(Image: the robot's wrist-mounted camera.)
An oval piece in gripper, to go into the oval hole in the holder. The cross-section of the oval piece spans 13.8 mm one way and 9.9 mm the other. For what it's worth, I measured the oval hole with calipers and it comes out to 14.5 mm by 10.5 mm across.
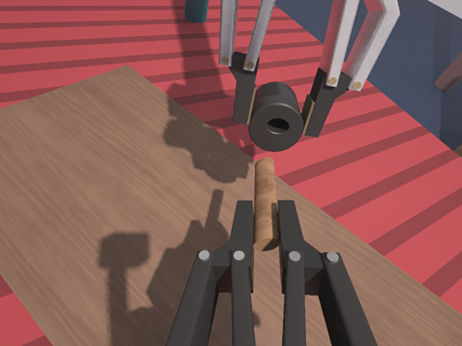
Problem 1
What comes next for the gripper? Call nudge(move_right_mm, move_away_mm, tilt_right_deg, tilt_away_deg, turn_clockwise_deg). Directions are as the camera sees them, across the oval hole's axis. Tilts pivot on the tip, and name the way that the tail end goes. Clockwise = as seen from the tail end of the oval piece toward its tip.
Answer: nudge(10.1, -22.0, -1, -4, 42)

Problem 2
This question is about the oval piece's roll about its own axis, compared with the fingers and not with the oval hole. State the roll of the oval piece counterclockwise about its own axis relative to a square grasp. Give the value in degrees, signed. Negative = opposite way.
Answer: 28

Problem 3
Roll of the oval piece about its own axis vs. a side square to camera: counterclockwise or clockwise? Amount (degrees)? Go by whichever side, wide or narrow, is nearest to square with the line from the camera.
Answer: 28° counterclockwise
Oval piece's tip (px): (264, 163)
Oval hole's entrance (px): (278, 126)
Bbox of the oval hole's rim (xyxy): [267, 118, 288, 133]
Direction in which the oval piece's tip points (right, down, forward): [0.08, -0.64, 0.77]
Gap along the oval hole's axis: 11 mm
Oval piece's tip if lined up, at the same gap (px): (278, 134)
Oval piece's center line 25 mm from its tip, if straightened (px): (264, 186)
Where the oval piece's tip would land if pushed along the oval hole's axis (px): (264, 155)
